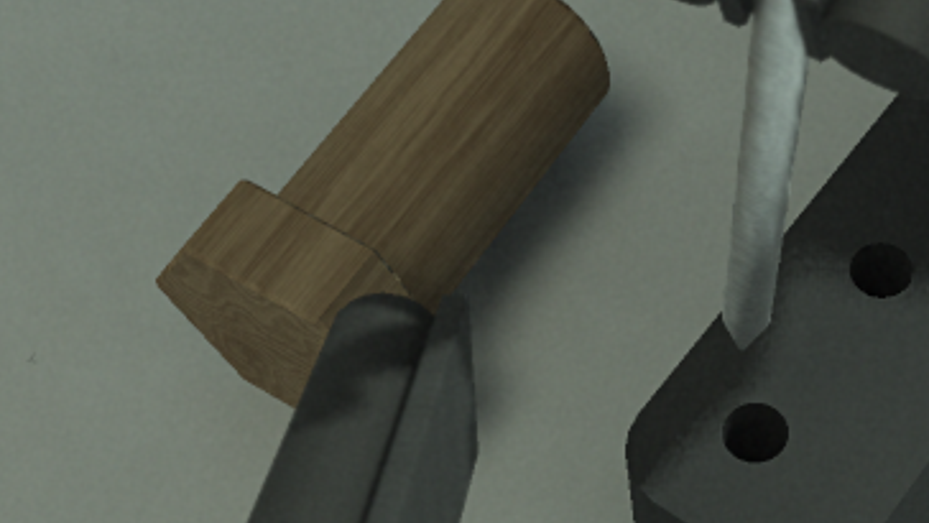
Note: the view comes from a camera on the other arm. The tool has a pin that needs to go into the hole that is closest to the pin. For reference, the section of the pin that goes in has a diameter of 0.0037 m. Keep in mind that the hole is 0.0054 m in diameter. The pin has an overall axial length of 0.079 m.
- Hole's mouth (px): (755, 432)
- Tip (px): (742, 347)
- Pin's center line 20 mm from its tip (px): (758, 219)
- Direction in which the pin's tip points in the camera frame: [-0.07, 0.47, 0.88]
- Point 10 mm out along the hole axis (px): (755, 375)
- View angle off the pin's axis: 27 deg
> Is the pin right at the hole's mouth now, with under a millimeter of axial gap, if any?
No
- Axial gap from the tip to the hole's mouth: 9 mm
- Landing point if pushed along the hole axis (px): (742, 399)
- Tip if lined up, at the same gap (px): (755, 381)
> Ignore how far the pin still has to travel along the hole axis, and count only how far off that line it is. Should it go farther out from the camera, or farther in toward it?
Farther in toward the camera, 3 mm.
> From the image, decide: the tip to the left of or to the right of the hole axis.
Left
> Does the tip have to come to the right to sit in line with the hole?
Yes
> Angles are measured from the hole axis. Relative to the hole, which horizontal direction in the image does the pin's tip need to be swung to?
Right
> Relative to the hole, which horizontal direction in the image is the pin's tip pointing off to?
Left
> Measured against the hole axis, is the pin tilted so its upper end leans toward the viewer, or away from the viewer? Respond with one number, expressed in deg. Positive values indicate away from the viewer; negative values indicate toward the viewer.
-2
